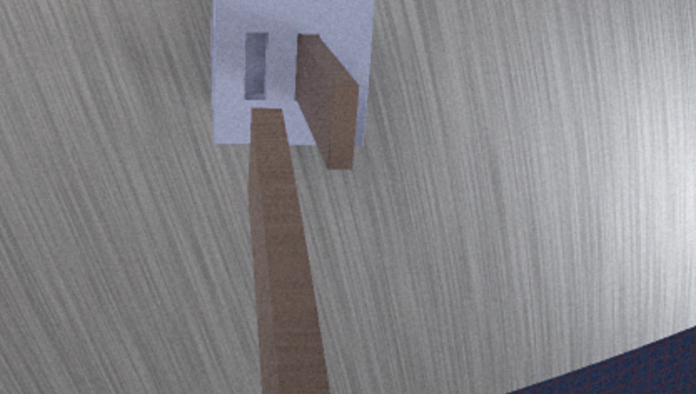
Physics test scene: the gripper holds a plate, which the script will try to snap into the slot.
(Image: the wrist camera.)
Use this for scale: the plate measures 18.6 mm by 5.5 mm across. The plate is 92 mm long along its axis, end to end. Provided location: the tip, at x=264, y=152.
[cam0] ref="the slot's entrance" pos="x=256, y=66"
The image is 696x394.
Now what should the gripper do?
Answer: Tilt the plate's back end 11° up in the image, pivoting on its tip. Shift the plate 3.8 mm right and 0.6 mm down in the image. Then slide it straight in.
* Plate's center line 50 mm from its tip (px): x=287, y=353
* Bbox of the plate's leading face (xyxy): [247, 107, 282, 194]
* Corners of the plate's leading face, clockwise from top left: x=251, y=107, x=282, y=107, x=276, y=194, x=247, y=194
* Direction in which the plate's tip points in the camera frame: [0.01, -0.62, 0.79]
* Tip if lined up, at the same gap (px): x=284, y=155
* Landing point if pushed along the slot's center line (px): x=242, y=64
